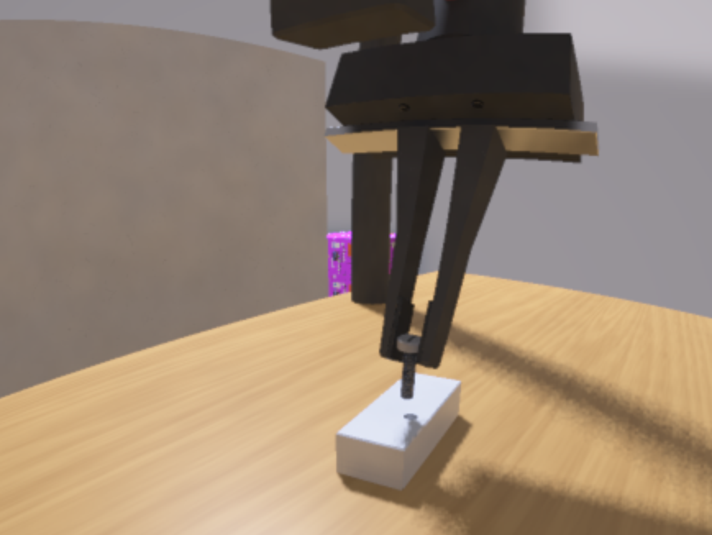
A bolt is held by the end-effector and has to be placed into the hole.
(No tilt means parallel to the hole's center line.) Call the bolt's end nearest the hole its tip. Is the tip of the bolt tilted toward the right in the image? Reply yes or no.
no
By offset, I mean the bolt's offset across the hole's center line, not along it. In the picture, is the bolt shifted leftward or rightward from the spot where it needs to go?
It's shifted leftward.
